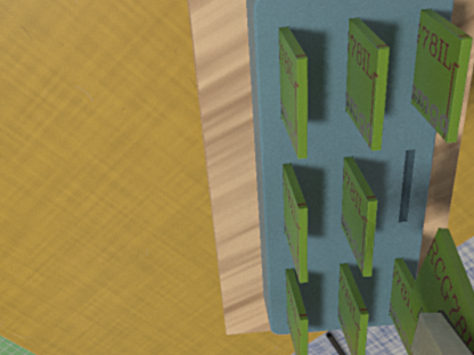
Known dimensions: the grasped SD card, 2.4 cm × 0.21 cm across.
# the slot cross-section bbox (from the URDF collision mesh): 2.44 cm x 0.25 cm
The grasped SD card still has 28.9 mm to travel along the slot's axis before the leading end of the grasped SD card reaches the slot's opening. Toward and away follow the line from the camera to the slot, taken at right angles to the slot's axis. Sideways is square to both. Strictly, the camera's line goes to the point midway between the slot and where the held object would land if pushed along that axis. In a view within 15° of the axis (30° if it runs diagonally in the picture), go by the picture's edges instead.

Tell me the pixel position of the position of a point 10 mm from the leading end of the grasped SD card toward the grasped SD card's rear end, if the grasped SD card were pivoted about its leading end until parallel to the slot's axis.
(447, 298)

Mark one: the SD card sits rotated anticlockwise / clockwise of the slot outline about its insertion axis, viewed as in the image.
clockwise

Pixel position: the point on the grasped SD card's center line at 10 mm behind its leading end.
(439, 301)

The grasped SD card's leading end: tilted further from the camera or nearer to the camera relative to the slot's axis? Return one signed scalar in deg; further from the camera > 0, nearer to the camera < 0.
-2

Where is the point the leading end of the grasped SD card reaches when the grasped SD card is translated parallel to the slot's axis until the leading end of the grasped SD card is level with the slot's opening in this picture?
(381, 188)

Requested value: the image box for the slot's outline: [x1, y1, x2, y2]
[398, 149, 415, 222]

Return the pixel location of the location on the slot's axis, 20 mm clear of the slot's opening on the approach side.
(439, 236)

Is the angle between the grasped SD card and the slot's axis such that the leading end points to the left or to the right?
right

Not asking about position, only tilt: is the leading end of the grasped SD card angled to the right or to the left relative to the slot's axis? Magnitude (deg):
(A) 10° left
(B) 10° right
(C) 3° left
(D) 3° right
B

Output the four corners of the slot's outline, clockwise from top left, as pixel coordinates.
(405, 150), (415, 149), (407, 221), (398, 222)

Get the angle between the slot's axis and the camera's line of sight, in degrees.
42°

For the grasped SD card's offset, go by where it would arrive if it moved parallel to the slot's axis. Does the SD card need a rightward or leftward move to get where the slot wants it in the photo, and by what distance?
Rightward, 5.6 mm

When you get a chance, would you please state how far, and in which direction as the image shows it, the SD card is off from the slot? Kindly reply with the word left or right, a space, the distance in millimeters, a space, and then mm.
left 5.6 mm

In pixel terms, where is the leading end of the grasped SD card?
(427, 263)

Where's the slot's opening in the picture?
(406, 187)

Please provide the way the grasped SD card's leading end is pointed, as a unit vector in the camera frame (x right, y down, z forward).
[0.12, -0.59, 0.80]
